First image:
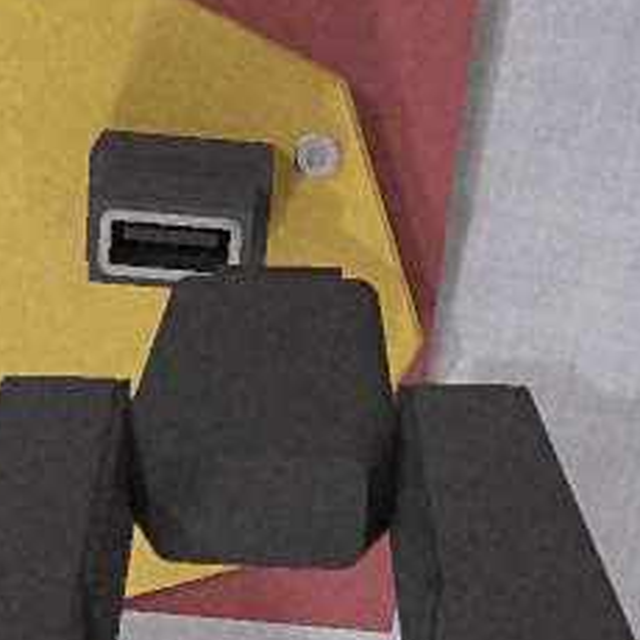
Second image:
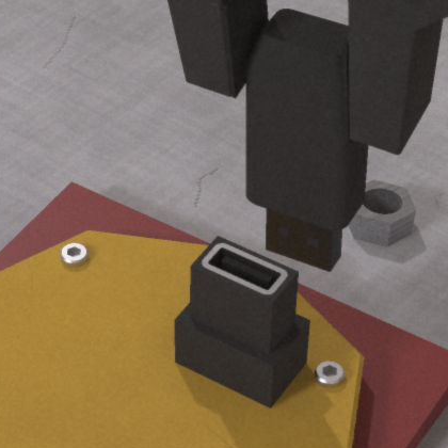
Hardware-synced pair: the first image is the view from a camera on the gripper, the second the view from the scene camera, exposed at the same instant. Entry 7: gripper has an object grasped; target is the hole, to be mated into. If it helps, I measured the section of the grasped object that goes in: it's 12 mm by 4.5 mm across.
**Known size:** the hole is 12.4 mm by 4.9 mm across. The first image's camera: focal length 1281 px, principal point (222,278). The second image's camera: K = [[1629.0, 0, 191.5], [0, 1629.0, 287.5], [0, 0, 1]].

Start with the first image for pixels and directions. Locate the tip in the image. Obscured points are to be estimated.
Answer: (278,287)

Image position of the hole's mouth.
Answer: (169,247)

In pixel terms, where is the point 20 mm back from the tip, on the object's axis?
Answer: (270,364)

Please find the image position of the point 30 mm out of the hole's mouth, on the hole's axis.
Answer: (140,353)

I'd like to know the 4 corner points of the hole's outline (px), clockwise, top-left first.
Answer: (110,219), (231,229), (227,274), (108,264)

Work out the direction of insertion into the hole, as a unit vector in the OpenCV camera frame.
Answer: [0.04, -0.31, 0.95]

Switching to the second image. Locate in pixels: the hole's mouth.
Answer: (244,268)

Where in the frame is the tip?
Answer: (303,253)

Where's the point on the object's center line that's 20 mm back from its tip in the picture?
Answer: (306,161)

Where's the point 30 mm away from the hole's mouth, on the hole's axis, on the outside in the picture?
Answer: (249,137)

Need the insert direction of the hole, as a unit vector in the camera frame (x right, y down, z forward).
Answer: [0.00, 0.69, 0.72]

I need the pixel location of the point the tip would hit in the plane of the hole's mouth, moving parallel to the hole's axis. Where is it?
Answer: (300,294)

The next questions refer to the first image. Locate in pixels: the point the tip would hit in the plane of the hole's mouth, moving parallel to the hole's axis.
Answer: (277,257)

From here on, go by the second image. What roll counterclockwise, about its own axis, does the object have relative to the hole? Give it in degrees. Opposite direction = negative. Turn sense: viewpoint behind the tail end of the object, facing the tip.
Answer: 4

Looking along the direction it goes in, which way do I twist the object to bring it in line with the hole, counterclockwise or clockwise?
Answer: Twist it 4° clockwise.

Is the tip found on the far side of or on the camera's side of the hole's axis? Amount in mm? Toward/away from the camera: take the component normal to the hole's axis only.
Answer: 5.4 mm to the camera's side

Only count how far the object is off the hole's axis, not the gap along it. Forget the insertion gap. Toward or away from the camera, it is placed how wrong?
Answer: Too much toward the camera

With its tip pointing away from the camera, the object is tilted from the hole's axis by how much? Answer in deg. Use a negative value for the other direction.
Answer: -1

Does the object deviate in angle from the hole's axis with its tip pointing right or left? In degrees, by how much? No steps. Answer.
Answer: 2° right

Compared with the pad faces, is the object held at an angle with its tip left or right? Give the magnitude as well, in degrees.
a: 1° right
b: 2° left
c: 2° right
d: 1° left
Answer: c

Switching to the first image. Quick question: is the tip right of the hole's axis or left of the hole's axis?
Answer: Right
